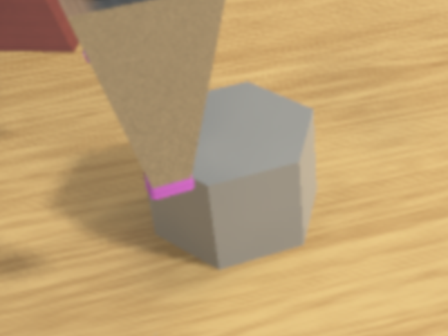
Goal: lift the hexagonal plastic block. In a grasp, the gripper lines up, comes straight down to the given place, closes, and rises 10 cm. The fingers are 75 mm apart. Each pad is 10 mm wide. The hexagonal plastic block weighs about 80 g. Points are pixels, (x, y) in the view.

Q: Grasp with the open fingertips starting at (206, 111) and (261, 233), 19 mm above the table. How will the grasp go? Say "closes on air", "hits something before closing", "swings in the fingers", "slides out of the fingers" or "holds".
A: holds
